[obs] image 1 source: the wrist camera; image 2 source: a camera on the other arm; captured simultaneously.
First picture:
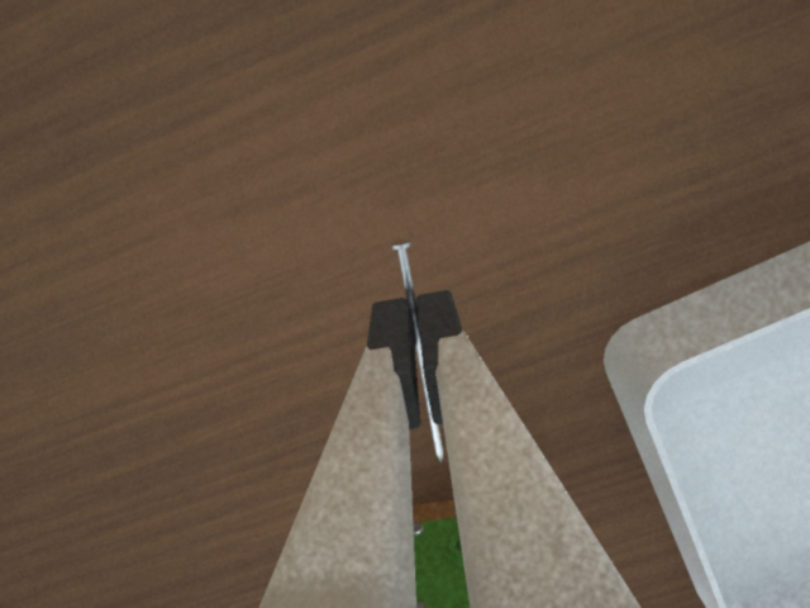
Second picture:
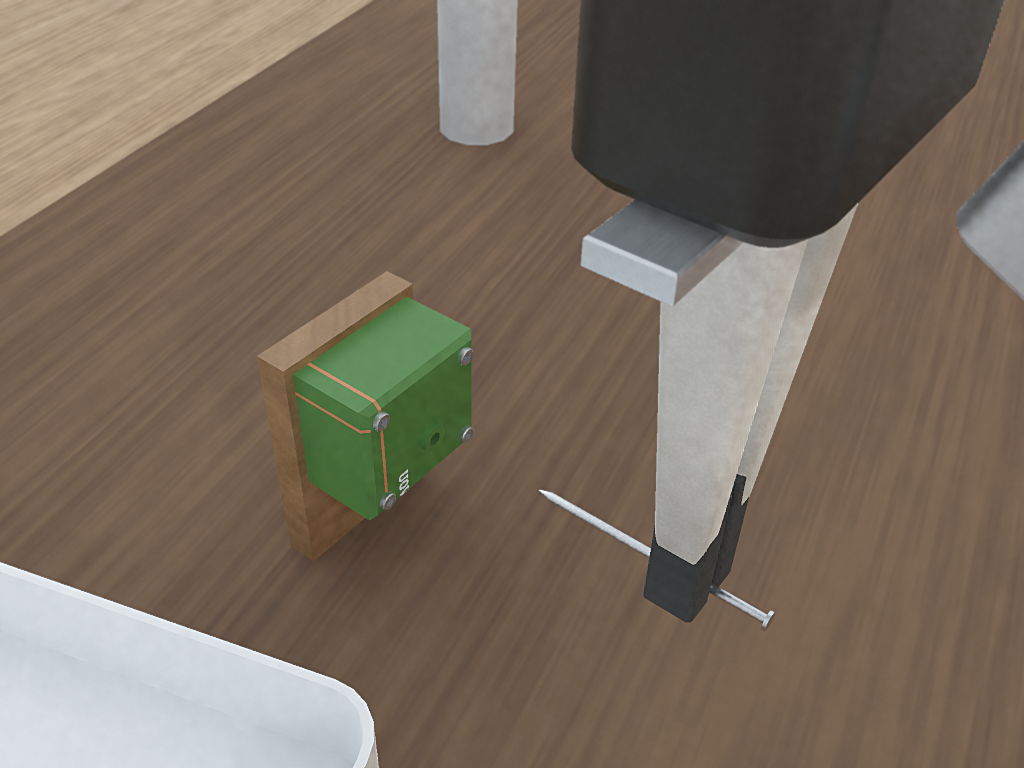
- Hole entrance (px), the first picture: (461, 545)
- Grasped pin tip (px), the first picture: (441, 461)
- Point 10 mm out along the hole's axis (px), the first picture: (457, 522)
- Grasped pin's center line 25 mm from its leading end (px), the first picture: (428, 393)
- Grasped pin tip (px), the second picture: (539, 490)
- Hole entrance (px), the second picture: (435, 438)
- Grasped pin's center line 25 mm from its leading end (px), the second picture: (615, 533)
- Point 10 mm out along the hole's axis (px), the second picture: (461, 454)
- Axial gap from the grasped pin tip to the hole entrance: 36.8 mm
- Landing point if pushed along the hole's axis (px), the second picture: (438, 432)
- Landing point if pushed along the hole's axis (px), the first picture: (457, 548)

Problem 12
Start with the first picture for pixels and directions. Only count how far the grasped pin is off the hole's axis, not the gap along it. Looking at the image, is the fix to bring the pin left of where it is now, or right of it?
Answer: The fix is to bring it right.

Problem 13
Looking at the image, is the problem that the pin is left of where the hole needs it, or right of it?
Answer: It's left of it.

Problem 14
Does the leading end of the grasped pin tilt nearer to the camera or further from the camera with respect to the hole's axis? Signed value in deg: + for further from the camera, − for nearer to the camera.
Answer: 0.0
